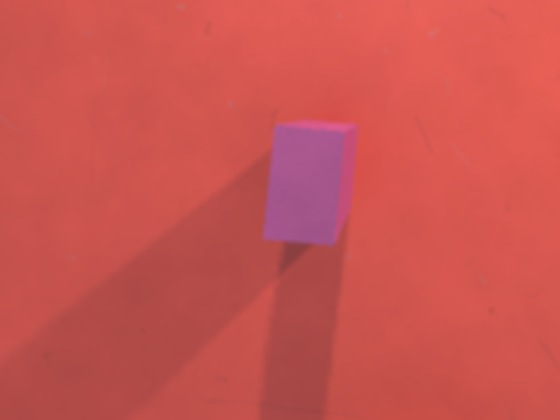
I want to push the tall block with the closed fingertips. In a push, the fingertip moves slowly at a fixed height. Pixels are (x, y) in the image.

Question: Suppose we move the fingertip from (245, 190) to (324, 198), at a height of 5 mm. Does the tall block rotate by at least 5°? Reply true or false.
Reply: true
